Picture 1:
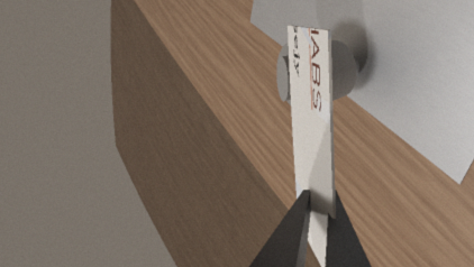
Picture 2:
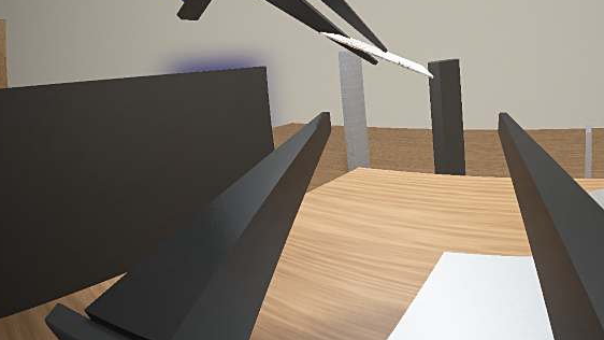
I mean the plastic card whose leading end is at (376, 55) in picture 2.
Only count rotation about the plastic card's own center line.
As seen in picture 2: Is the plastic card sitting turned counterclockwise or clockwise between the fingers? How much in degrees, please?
counterclockwise, 18.3 degrees
